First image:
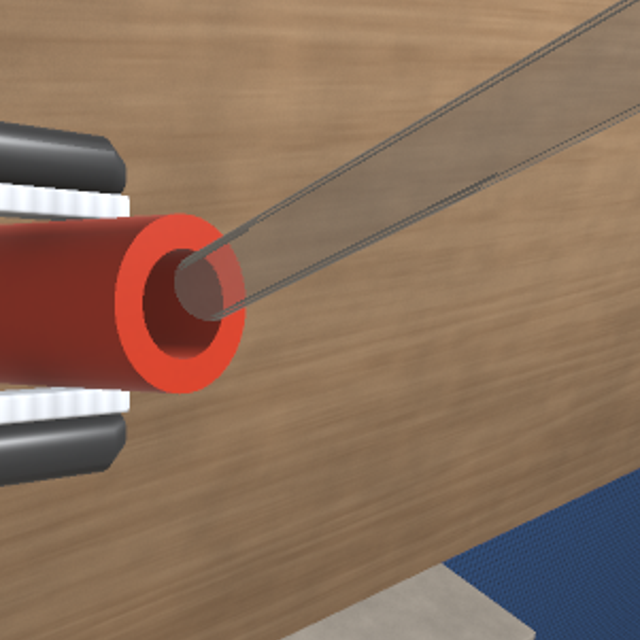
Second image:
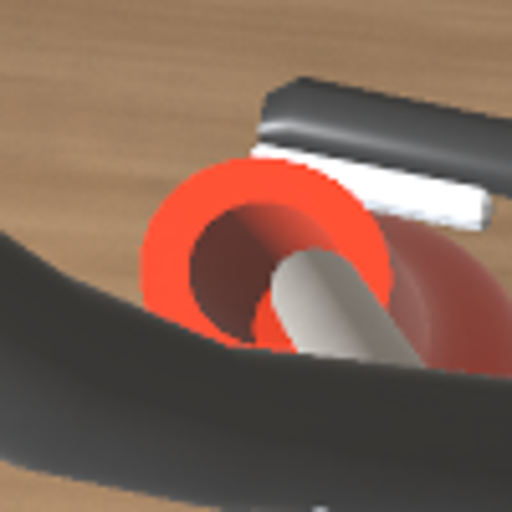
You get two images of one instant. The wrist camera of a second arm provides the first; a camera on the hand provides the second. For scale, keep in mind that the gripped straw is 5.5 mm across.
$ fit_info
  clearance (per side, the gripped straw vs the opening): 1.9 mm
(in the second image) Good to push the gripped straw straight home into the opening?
No. Swing the gripped straw's back end 12° left and 17° up in the image, pivoting on its tip. Shift the gripped straw 3.8 mm left and 1.9 mm up in the image. Then guide it straight in.
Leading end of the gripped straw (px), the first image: (205, 287)
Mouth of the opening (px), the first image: (184, 303)
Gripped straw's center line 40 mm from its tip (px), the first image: (574, 87)
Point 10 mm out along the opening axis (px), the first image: (274, 303)
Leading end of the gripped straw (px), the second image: (317, 292)
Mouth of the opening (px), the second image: (266, 274)
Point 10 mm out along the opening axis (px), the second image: (244, 251)
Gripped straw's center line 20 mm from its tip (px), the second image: (356, 354)
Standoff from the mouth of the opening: 6.5 mm
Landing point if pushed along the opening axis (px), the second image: (329, 305)
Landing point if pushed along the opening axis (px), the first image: (147, 287)
